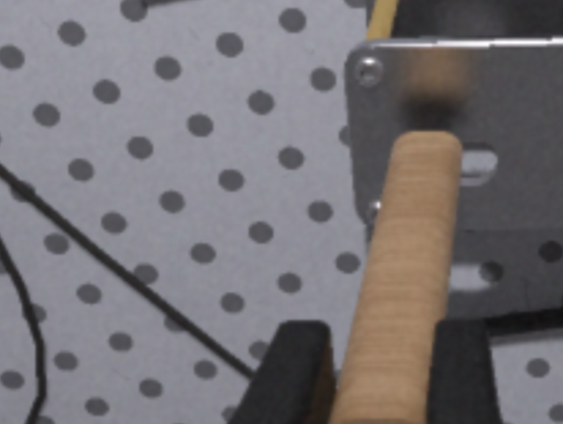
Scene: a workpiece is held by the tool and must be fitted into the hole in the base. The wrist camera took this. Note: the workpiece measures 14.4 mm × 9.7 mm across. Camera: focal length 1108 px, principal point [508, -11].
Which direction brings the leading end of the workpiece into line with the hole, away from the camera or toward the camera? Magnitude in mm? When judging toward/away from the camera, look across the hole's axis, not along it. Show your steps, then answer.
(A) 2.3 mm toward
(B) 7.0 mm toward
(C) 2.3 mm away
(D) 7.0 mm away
Tip at [427, 152], hole at [459, 162]
Gap along the axis ≈ 8.9 mm
Pushed straight in, it lands at [430, 131]
Its miss has a component of 28.9 px toward the camera
Scale that way ≈ 4.15 px/mm
Offset = 28.9 / 4.15 = 7.0 mm
So: D
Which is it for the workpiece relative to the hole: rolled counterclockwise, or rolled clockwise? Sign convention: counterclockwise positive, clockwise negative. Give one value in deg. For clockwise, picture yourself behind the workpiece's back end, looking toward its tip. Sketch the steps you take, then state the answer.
Across its tip, its midline runs from [392, 153] to [462, 152]
Matched to the hole, that would run from [392, 153] to [462, 152]
So it's rolled about 0°
So: 0
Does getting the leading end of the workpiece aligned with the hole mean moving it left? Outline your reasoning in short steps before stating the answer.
Tip at [427, 152], hole at [459, 162]
Gap along the axis ≈ 8.9 mm
Pushed straight in, it lands at [430, 131]
Its miss has a component of 31.9 px left
Scale that way ≈ 4.72 px/mm
Offset = 31.9 / 4.72 = 6.8 mm
So: no
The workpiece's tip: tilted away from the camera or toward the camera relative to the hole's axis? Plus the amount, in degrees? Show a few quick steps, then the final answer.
Tip at [427, 152]
50 mm back along its center line: [402, 300]
If it were straight, that would be at [408, 308]
The difference has a component of 7.2 px toward the camera
At about 5.14 px/mm, that's 7.2 / 5.14 = 1.4 mm
Its back end leans asin(1.4 / 50) = 2° that way, so its tip points away from the camera
So: away, 2°
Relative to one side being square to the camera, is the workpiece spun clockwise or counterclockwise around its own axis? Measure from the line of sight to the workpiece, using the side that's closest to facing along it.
counterclockwise
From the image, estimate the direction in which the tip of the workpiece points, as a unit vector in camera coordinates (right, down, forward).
[0.01, -0.34, 0.94]
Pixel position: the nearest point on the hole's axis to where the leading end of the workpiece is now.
[457, 185]
